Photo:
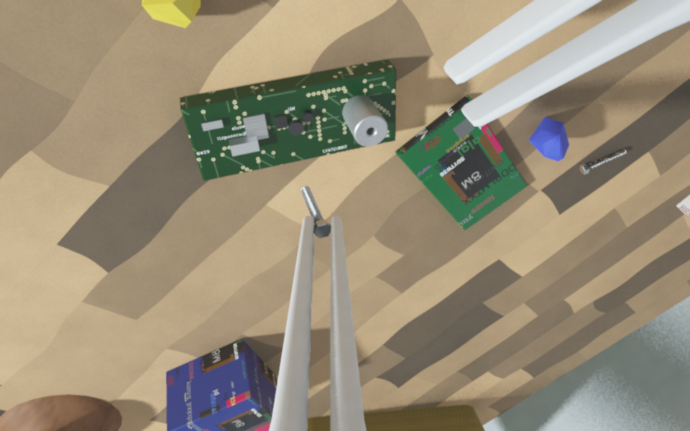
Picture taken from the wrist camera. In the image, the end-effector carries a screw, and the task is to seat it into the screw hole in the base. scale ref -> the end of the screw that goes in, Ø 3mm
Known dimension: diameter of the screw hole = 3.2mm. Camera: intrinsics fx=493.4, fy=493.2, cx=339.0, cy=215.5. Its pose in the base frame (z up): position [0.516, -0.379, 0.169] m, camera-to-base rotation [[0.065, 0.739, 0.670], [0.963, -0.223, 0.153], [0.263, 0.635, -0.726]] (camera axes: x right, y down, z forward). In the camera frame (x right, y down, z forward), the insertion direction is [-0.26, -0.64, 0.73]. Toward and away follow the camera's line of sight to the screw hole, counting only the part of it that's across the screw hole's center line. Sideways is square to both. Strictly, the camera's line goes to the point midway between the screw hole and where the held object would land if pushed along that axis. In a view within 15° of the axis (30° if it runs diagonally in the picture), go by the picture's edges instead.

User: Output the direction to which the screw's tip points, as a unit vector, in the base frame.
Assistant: [0.12, -0.01, -0.99]

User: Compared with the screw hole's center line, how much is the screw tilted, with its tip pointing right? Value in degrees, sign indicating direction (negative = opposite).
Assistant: -3

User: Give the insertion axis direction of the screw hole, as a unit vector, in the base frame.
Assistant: [0.00, 0.00, -1.00]

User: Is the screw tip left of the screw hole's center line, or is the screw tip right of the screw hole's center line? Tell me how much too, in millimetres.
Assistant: 28.3 mm left

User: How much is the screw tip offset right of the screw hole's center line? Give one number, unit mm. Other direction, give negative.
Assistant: -28.3

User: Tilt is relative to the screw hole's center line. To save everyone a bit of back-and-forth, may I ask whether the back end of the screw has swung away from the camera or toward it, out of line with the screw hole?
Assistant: Toward

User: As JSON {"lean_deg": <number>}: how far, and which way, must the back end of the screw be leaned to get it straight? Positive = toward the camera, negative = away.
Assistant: {"lean_deg": -6}

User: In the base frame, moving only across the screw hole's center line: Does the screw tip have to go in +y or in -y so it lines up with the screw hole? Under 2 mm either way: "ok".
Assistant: +y
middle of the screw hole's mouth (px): (371, 132)
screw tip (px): (305, 189)
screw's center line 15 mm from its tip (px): (316, 214)
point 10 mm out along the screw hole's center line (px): (380, 147)
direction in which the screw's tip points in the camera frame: [-0.27, -0.54, 0.80]
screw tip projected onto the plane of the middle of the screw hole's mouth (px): (293, 155)
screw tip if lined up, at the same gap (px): (390, 163)
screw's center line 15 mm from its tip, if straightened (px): (316, 219)
